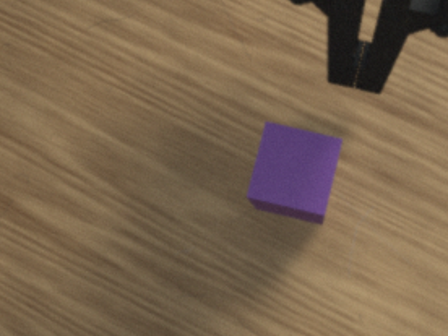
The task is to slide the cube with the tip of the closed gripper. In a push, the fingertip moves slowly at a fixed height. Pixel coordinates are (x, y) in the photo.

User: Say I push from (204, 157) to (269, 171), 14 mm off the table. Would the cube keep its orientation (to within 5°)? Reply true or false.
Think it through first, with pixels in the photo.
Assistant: In the photo, it goes mostly right.
The center of mass is at (296, 176).
The push's line passes through the center of mass.
Pushing right, through the center of mass, slides it with almost no turn.
Answer: true
